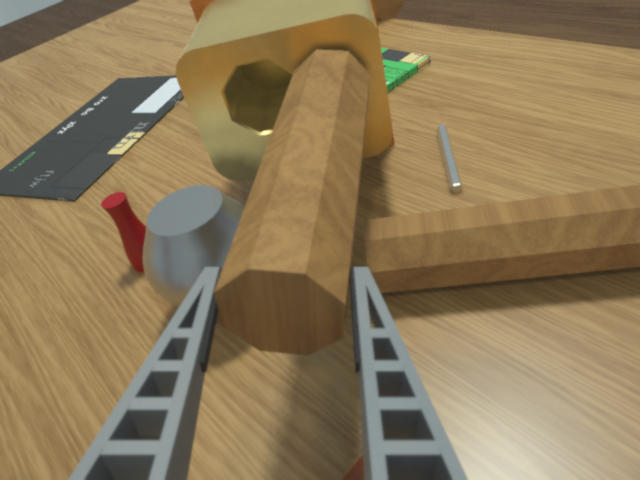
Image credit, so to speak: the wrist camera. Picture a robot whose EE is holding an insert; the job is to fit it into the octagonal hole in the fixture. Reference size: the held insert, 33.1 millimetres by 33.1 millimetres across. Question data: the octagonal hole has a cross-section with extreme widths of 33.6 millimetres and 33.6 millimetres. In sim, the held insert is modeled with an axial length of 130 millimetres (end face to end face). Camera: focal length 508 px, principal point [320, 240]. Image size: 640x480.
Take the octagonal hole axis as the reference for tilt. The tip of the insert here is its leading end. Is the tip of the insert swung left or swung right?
It's swung right.
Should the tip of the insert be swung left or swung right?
It should be swung left.
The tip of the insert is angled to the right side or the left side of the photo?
It is angled to the right side.
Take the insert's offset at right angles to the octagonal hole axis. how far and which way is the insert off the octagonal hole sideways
30 mm right
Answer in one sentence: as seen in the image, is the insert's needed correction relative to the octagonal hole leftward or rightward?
Its needed correction is leftward.
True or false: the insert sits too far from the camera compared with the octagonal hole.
False
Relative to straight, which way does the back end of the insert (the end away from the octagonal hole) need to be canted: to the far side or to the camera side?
Camera side
